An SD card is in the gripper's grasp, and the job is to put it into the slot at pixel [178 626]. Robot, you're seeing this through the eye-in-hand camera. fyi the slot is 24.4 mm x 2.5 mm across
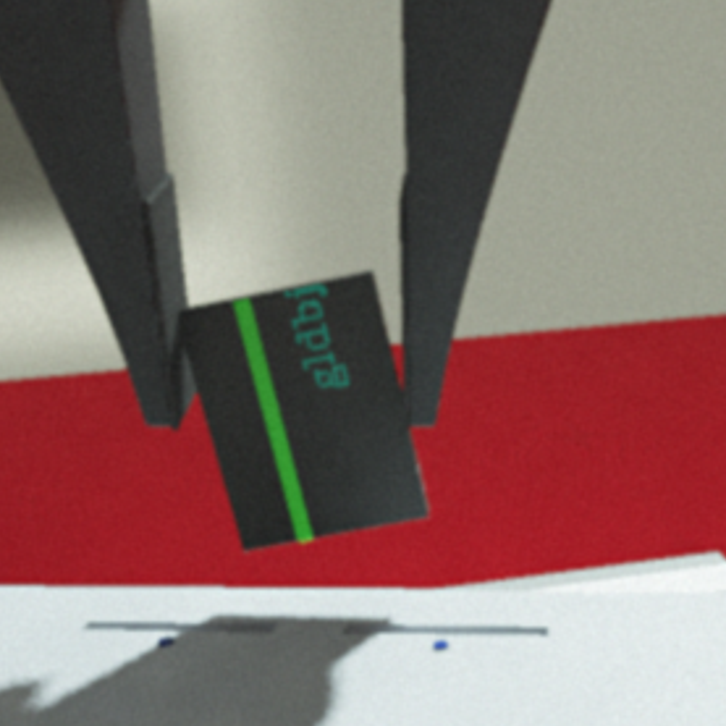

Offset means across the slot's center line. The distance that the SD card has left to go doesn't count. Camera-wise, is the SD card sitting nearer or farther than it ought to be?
farther

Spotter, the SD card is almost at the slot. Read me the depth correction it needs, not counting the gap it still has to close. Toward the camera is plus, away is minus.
+3 mm

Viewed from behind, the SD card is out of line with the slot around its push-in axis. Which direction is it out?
Counterclockwise

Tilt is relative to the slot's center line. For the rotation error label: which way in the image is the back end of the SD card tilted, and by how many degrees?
Left, 8.9°

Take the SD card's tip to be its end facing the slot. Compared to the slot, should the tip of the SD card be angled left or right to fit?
Left.

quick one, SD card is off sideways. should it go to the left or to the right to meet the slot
to the left
